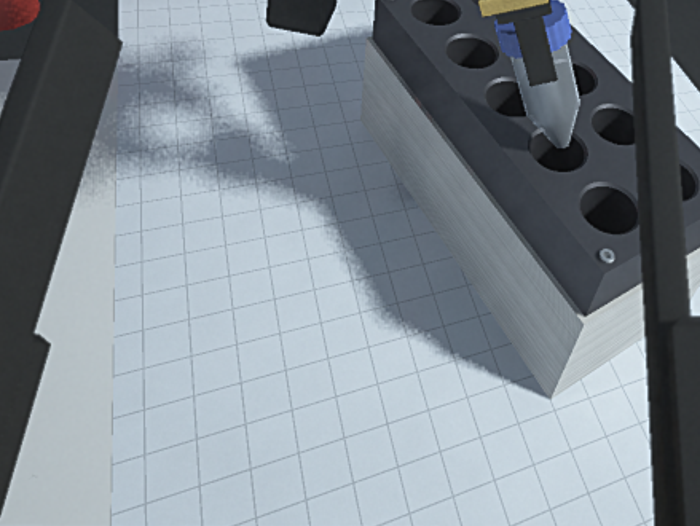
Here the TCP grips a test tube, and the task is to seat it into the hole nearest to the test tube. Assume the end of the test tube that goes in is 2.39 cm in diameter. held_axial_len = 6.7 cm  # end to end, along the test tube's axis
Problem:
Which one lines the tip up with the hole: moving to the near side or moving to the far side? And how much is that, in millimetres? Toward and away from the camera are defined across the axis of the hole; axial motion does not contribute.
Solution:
3.9 mm to the far side

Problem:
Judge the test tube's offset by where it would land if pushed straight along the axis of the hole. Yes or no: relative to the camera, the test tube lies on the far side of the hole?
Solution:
No

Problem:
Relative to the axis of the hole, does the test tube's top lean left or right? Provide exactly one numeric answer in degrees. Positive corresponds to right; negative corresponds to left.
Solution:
-25

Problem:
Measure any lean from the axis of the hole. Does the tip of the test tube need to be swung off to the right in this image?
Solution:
No.

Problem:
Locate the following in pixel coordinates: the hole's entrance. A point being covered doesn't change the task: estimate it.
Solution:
(557, 148)

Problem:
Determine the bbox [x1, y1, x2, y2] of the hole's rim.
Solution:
[530, 128, 585, 170]

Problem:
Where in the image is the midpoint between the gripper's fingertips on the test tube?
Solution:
(541, 60)

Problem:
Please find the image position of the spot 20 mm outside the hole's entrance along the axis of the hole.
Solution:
(567, 117)

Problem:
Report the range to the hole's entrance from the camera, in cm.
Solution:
33.2 cm

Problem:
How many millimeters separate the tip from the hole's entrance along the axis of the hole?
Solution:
7.3 mm

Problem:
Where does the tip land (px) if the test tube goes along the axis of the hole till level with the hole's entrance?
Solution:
(558, 155)
